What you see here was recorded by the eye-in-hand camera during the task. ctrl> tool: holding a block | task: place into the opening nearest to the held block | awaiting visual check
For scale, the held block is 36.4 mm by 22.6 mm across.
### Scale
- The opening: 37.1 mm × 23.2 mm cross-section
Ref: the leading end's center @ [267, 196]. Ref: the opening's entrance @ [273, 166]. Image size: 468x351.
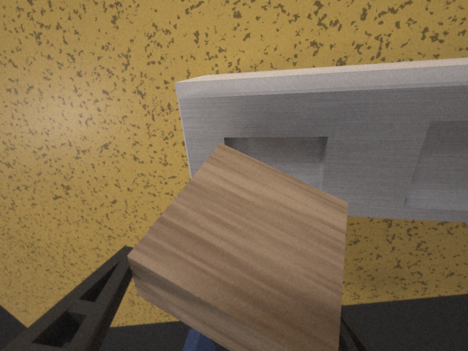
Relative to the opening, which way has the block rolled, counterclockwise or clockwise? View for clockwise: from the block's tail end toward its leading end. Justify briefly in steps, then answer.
Across its leading end, its midline runs from [214, 170] to [325, 224]
Matched to the opening, that would run from [214, 186] to [333, 209]
So it's rolled about 22° clockwise
=> clockwise
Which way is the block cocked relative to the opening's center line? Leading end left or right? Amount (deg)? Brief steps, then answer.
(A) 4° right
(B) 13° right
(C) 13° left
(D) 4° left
Leading end at [267, 196]
30 mm back along its center line: [226, 293]
If it were straight, that would be at [259, 283]
The difference has a component of 33.5 px left
At about 5.09 px/mm, that's 33.5 / 5.09 = 6.6 mm
Its tail end leans asin(6.6 / 30) = 13° that way, so its leading end points right
=> B
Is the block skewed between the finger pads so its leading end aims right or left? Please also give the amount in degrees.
18° right
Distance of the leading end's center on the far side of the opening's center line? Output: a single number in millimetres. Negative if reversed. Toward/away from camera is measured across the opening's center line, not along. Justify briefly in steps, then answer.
Leading end at [267, 196], opening at [273, 166]
Gap along the axis ≈ 22.8 mm
Pushed straight in, it lands at [270, 165]
Its miss has a component of 0.8 px closer to the camera
Scale that way ≈ 2.36 px/mm
Offset = 0.8 / 2.36 = 0.3 mm
=> -0.3
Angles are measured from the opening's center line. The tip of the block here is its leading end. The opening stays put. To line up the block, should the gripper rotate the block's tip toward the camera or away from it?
Rotate the tip 14° away from the camera.
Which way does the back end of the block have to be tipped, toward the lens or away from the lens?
Toward the lens
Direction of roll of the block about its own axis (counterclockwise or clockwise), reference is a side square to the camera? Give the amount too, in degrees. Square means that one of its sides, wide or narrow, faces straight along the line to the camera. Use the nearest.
4° clockwise
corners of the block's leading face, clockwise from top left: [220, 142], [348, 202], [307, 242], [208, 192]
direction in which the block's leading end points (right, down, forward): [0.40, -0.61, 0.69]
